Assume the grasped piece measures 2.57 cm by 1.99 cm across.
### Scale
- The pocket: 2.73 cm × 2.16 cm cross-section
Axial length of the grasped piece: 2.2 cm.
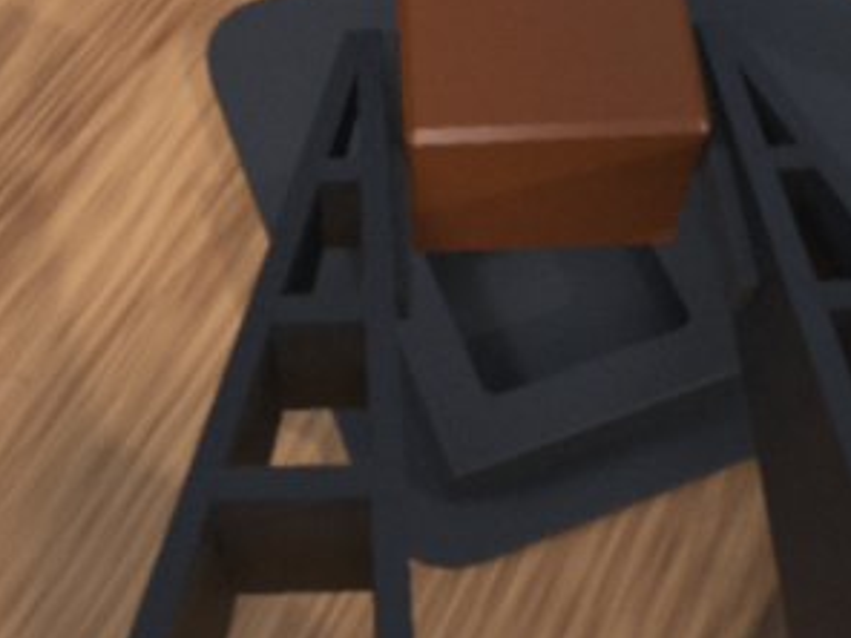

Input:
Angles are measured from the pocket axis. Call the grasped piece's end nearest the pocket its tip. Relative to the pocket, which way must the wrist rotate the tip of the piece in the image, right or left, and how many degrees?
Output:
Left, 4 degrees
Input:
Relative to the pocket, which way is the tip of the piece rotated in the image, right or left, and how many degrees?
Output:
Right, 4 degrees
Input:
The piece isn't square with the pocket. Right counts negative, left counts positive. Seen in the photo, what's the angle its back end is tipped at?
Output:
4°
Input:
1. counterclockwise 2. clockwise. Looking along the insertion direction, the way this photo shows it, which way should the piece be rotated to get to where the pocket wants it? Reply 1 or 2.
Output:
1
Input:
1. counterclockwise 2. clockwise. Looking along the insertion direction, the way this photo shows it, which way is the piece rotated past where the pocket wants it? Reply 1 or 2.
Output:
2
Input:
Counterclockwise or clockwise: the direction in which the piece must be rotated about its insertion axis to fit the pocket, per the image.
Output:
counterclockwise
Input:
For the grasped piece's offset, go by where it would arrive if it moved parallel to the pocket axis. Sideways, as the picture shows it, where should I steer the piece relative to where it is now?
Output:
Further right
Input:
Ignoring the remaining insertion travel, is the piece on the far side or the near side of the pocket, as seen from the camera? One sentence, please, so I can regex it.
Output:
It is on the near side.
